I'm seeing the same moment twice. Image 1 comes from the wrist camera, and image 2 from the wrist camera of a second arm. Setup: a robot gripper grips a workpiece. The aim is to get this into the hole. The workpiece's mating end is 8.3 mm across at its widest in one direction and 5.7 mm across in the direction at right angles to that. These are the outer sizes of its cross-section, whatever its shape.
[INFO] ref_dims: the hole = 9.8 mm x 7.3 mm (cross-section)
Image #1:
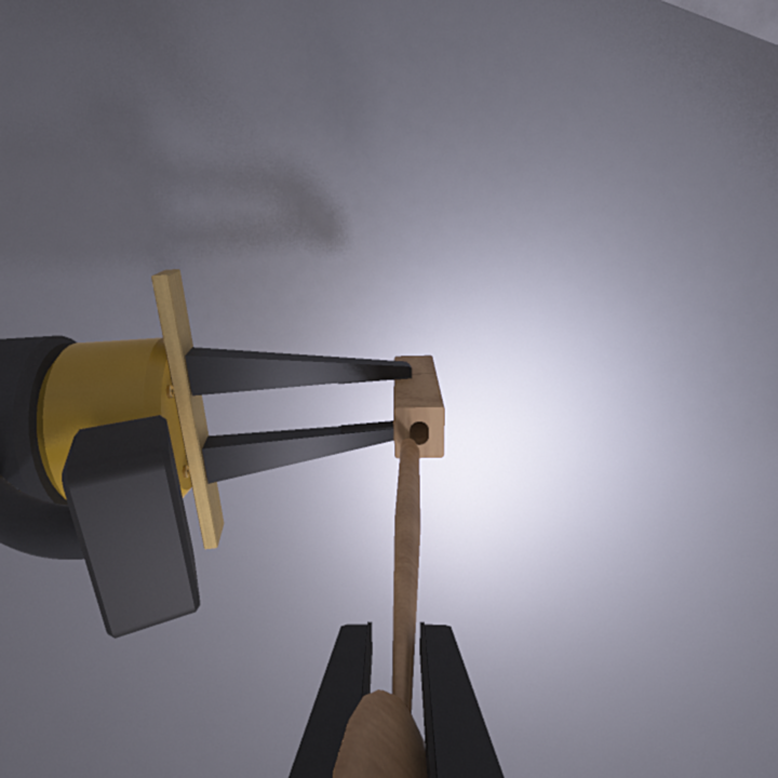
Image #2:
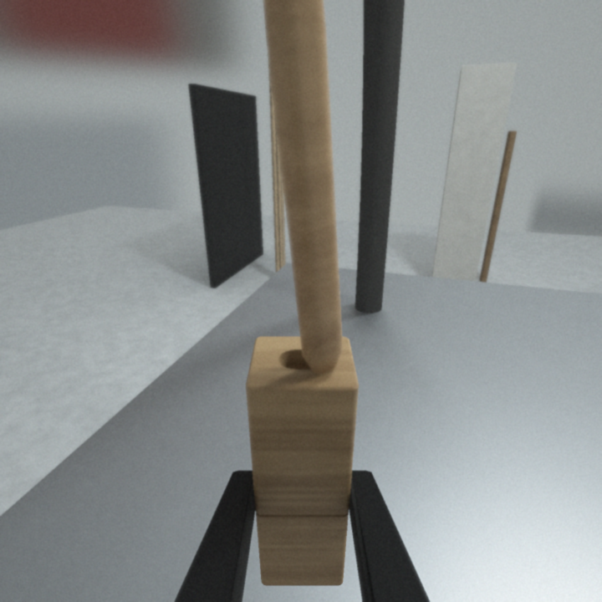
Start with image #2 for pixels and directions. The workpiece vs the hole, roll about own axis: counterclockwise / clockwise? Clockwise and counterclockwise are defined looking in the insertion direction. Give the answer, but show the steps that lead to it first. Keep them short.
Across its leading end, its midline runs from (313, 371) to (334, 362)
Matched to the hole, that would run from (311, 368) to (336, 366)
So it's rolled about 30° counterclockwise
Answer: counterclockwise

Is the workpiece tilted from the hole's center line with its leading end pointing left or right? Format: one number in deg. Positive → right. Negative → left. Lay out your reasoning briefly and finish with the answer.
Leading end at (323, 367)
50 mm back along its center line: (300, 83)
If it were straight, that would be at (332, 82)
The difference has a component of 32.1 px left
At about 7.01 px/mm, that's 32.1 / 7.01 = 4.6 mm
Its rear end leans asin(4.6 / 50) = 5° that way, so its leading end points right
Answer: 5

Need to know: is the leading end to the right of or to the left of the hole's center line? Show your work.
Leading end at (323, 367), hole at (302, 359)
Gap along the axis ≈ 0.4 mm
Pushed straight in, it lands at (323, 368)
Its miss has a component of 21.8 px right
Scale that way ≈ 4.86 px/mm
Offset = 21.8 / 4.86 = 4.5 mm
Answer: right

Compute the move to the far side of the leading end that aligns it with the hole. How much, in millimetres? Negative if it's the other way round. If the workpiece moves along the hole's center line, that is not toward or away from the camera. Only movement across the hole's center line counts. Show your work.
Image #2: leading end at (323, 367), hole at (302, 359)
Image #1: leading end at (410, 444), hole at (419, 433)
Let g be the gap along the axis, d the offset away from image #2's camera, and s the offset to the right in image #2
s ≈ 4.5 mm
In image #2 it looks -1.6 mm out along the axis: 0.82 g + 0.57 d - 0.02 s = -1.6
In image #1 it looks -3.8 mm across the axis (right is positive): 0.99 d - 0.11 s = -3.8
Solving: g = 0.5 mm, d = -3.3 mm
Answer: 3.3

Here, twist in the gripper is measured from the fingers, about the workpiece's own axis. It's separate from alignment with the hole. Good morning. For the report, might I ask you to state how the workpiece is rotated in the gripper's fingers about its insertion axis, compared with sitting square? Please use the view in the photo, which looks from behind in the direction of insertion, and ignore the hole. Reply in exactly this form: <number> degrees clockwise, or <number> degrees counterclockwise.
31 degrees counterclockwise

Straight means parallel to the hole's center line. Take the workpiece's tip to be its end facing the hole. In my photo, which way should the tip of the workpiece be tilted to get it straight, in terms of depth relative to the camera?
Toward the camera

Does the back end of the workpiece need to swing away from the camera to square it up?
Yes
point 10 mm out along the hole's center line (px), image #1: (420, 445)
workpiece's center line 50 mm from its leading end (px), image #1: (408, 512)
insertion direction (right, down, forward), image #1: [0.01, -0.35, 0.94]
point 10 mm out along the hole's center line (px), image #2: (302, 317)
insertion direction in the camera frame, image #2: [0.00, 0.90, 0.43]
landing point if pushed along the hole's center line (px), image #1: (410, 443)

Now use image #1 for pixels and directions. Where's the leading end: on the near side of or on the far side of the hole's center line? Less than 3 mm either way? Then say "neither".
far side

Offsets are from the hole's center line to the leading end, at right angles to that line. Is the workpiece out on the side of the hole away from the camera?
Yes
